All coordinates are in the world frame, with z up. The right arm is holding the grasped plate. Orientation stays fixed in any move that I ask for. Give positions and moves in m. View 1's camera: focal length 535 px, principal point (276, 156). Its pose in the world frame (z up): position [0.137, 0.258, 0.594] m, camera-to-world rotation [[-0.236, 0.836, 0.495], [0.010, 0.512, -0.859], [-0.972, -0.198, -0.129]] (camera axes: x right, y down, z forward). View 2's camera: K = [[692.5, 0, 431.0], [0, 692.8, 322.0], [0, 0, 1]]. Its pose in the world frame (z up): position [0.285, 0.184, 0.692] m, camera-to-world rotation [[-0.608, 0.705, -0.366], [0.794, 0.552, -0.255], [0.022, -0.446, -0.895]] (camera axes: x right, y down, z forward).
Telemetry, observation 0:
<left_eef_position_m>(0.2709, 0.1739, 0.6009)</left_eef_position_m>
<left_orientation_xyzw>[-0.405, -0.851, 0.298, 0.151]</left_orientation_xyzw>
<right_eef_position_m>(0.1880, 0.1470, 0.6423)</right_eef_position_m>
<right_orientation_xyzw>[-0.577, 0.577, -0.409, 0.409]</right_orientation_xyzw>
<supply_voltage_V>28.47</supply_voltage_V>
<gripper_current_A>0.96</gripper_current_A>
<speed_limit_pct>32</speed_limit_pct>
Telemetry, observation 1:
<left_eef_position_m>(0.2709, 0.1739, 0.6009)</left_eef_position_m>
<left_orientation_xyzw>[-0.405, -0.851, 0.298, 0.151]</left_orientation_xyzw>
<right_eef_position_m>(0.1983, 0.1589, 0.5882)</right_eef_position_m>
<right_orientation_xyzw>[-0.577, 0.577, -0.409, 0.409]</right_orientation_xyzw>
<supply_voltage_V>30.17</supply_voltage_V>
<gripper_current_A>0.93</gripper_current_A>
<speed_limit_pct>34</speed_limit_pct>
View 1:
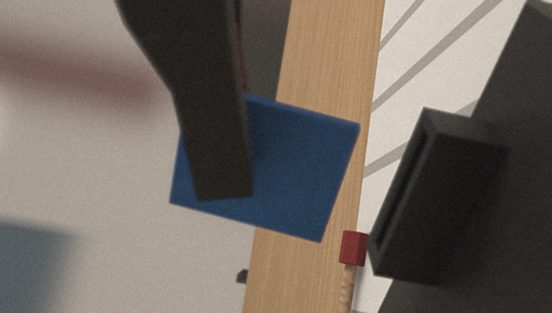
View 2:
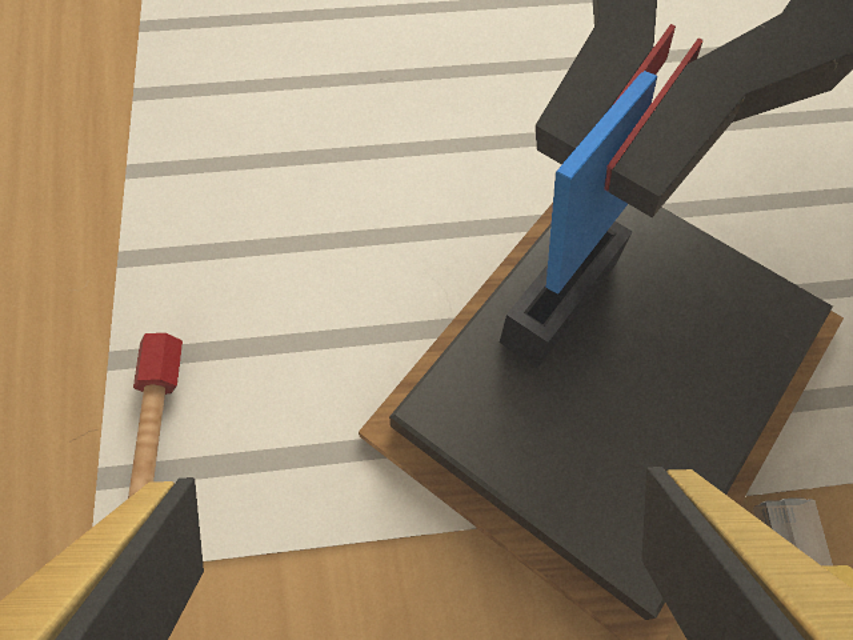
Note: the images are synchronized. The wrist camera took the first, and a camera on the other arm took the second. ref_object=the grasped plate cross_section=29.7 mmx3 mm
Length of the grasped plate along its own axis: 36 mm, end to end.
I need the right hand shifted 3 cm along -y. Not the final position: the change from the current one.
(0.0000, -0.0300, 0.0000)
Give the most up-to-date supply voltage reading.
30.17 V
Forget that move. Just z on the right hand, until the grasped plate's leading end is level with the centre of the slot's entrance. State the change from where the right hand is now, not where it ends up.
(0.0000, 0.0000, -0.0133)
